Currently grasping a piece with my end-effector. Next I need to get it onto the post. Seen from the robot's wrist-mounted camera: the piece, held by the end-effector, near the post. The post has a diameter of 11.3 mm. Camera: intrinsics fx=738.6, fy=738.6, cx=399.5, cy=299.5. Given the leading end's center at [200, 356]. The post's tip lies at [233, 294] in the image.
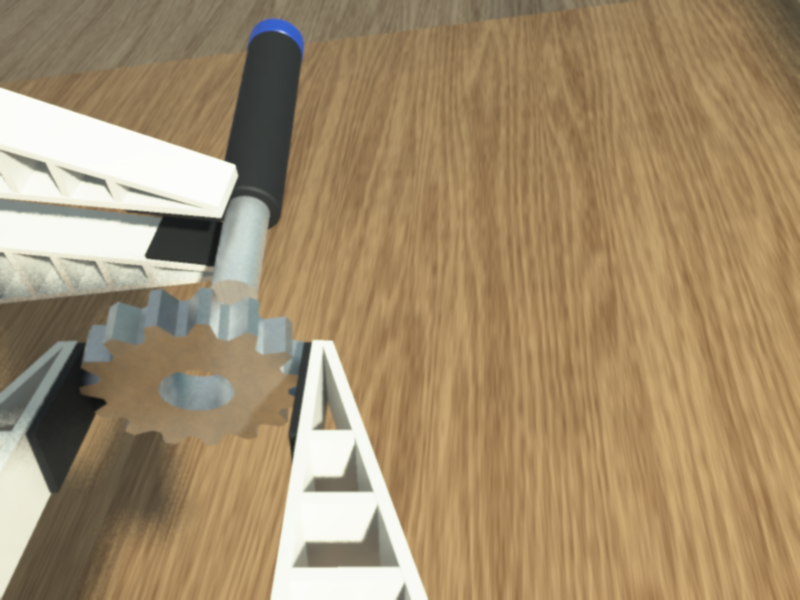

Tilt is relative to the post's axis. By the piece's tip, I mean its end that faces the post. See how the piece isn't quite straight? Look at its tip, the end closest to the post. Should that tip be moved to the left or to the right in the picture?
Right
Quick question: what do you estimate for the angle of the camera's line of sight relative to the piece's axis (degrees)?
55°
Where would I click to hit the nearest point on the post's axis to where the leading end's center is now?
[216, 396]
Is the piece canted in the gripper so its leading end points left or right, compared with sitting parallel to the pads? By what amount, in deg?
Left, 5°
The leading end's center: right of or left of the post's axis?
Left
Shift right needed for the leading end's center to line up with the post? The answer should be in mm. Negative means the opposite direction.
4.6
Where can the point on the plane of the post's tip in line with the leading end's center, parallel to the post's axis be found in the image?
[220, 250]
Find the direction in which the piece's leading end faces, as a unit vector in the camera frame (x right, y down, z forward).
[-0.09, -0.77, 0.64]
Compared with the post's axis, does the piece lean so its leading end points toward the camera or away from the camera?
Away
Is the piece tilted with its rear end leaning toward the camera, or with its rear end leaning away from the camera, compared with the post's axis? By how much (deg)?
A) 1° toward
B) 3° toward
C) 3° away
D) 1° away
B
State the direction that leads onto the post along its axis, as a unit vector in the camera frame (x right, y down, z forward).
[0.00, -0.79, 0.61]
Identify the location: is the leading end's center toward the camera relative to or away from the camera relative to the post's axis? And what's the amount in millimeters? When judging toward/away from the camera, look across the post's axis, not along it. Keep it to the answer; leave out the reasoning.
Toward, 15.1 mm
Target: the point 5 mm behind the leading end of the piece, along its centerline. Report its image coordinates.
[198, 377]
